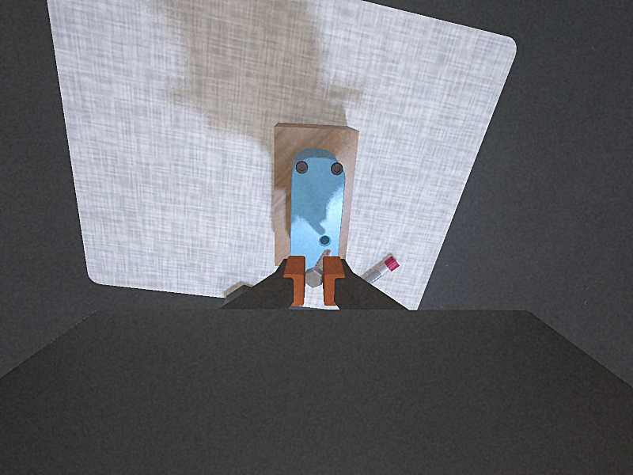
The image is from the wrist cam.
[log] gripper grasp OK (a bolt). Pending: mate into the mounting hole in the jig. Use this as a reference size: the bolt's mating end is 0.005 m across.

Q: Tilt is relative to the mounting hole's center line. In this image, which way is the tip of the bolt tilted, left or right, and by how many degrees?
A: Right, 14.0 degrees
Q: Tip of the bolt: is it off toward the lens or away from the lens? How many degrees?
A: Away from the lens, 11.1°
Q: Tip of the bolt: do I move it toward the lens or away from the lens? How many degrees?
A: Toward the lens, 11.1°
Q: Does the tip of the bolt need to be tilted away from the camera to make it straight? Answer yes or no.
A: no
